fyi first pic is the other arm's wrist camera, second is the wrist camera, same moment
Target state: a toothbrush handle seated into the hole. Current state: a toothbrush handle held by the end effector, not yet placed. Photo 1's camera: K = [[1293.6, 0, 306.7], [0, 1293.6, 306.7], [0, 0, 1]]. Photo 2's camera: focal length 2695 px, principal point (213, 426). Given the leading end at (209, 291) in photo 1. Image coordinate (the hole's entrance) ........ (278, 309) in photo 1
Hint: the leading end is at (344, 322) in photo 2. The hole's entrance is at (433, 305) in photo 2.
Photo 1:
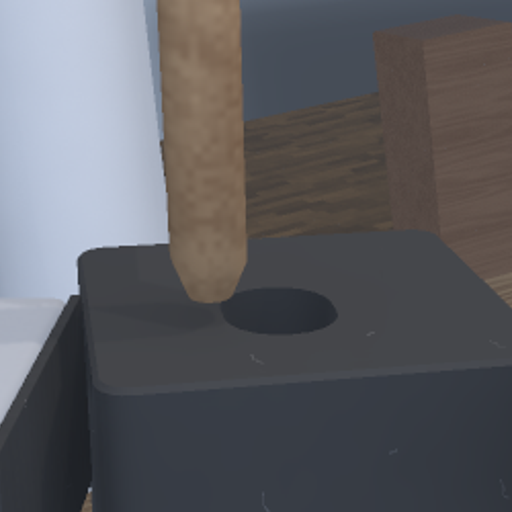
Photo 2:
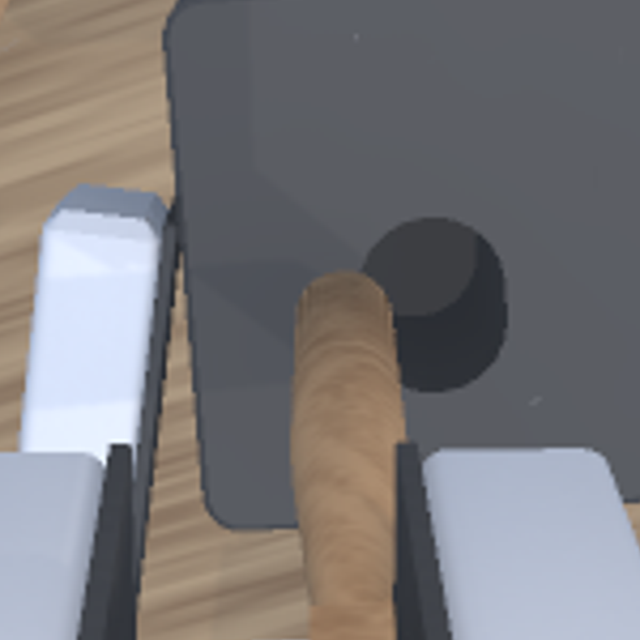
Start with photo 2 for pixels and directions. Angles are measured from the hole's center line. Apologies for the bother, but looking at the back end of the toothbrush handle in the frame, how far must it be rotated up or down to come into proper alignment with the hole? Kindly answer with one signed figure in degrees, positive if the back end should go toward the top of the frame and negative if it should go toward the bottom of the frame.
+2°
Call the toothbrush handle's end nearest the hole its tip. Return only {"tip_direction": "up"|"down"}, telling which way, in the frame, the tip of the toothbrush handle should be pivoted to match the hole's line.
{"tip_direction": "down"}
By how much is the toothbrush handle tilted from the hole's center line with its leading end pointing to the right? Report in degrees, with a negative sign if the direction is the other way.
1
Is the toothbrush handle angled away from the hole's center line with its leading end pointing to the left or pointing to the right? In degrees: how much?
1° right
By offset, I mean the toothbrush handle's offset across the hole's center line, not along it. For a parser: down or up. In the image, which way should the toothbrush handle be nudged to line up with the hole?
up
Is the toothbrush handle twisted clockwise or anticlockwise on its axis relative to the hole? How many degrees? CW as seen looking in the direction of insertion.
0°
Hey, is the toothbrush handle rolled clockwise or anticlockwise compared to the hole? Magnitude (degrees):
0°
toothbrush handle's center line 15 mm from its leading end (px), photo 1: (203, 151)
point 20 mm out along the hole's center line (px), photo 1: (277, 122)
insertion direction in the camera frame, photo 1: [0.00, 0.94, 0.34]
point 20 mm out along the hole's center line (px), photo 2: (448, 352)
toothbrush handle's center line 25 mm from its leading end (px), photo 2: (347, 397)
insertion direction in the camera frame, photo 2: [0.02, -0.22, 0.98]
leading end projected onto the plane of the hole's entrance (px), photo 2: (343, 316)
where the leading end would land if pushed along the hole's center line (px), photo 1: (210, 315)
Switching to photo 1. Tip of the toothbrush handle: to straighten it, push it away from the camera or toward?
Toward
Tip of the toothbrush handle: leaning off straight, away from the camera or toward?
Away
